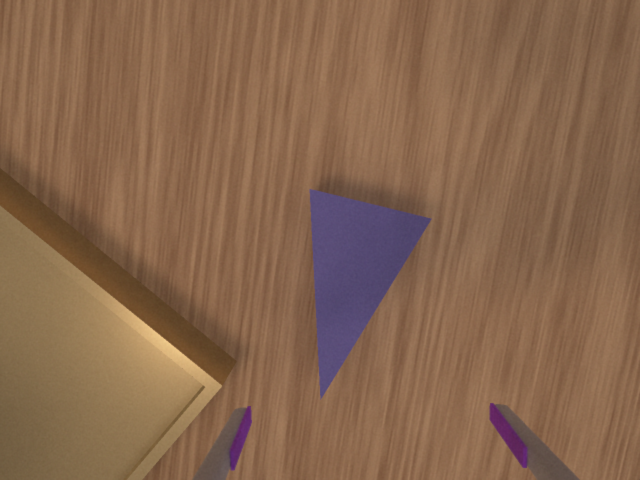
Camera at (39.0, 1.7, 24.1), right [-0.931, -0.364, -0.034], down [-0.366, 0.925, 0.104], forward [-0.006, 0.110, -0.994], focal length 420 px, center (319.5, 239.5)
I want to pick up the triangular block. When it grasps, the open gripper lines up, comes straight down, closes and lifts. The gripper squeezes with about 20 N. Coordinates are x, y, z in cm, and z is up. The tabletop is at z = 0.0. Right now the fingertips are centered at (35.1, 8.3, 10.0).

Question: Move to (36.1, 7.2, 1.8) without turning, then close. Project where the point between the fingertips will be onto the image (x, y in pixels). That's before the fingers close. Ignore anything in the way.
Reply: (346, 310)

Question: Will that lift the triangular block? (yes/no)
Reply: yes
